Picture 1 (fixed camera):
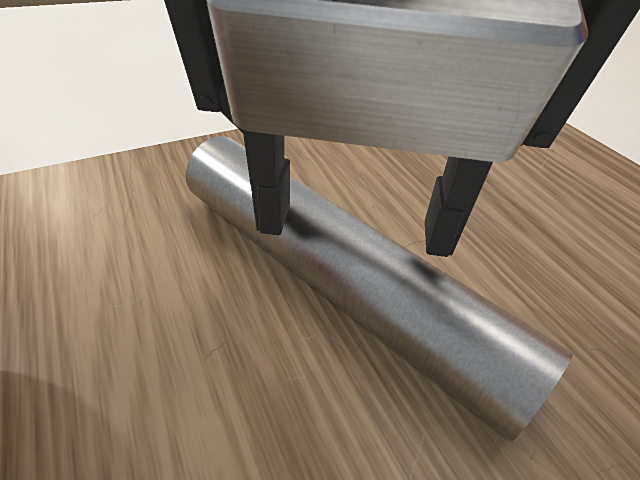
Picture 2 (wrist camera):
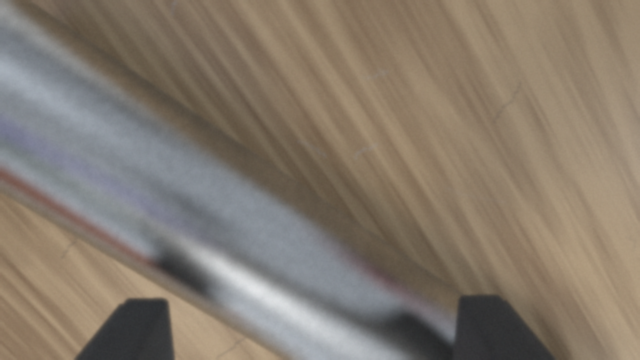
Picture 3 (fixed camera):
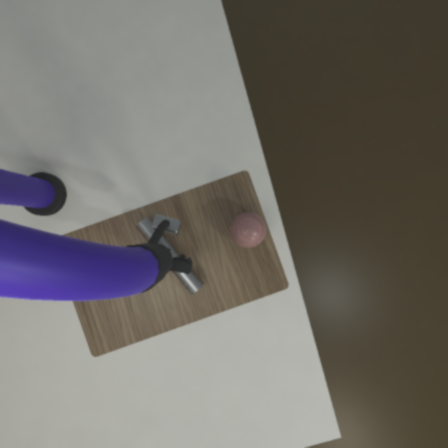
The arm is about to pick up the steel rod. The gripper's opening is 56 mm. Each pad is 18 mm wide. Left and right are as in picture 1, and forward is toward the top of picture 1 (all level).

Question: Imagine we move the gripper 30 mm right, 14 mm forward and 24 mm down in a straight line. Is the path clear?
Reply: No
